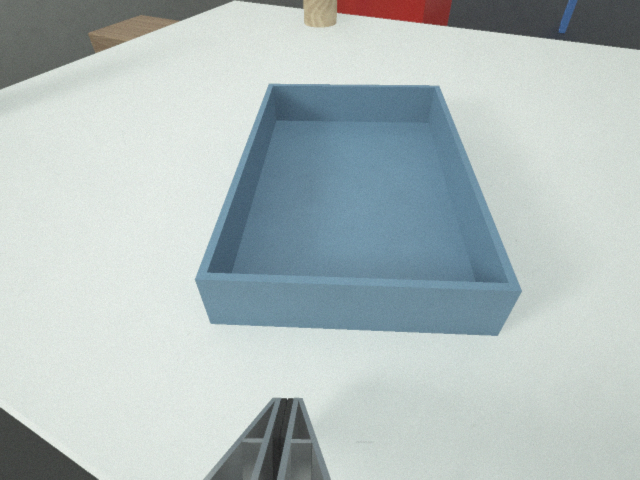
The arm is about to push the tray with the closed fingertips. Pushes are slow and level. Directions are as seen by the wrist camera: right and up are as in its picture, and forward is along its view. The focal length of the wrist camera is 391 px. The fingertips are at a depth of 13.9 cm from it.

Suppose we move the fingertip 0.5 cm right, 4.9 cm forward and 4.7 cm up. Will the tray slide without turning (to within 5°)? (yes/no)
yes

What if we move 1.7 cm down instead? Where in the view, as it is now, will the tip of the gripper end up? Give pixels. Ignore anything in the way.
(287, 469)
